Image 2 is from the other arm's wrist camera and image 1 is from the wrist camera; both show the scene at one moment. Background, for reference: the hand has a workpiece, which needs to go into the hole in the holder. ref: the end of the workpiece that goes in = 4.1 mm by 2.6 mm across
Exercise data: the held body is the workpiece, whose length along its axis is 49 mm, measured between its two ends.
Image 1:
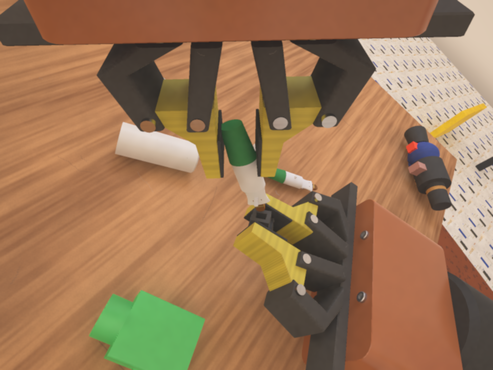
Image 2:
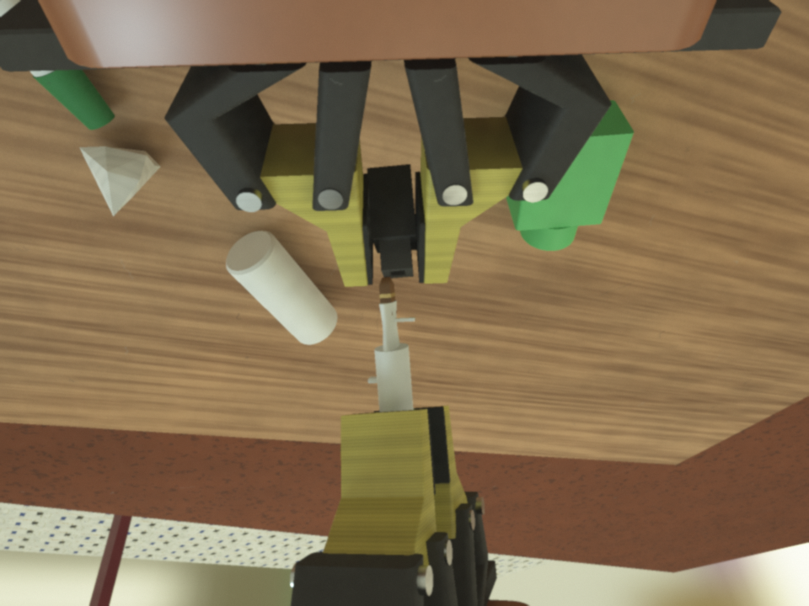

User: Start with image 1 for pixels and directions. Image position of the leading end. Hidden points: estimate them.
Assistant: [261, 210]
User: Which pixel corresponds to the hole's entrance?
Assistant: [261, 215]
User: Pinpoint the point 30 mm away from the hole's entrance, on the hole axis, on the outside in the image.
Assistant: [263, 171]
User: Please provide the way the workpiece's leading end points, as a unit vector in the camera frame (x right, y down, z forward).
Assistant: [0.26, 0.69, 0.68]
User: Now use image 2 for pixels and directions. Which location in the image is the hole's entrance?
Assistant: [397, 273]
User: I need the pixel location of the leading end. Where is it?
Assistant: [386, 277]
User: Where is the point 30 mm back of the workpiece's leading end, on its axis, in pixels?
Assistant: [396, 404]
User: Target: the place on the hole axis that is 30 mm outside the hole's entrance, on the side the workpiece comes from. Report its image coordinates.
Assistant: [407, 406]
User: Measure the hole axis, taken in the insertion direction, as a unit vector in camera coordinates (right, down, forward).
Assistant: [-0.07, -0.98, 0.18]
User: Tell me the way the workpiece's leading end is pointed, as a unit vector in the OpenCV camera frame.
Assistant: [-0.08, -0.99, -0.08]
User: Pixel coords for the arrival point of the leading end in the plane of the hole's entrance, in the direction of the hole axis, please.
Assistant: [385, 275]
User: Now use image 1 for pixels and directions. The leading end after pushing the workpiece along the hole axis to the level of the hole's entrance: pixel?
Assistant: [261, 210]
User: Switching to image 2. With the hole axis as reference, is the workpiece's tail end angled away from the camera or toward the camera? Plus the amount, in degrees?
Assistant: away, 15°
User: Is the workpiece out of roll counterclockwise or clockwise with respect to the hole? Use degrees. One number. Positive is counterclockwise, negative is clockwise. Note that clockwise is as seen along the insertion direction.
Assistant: 11
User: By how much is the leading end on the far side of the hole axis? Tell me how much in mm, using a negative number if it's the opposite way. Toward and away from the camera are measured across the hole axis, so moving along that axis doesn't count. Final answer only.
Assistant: 0.6
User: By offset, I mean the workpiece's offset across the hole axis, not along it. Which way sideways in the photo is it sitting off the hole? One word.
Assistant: left
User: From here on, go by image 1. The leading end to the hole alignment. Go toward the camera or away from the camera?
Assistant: toward
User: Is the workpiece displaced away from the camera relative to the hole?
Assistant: Yes
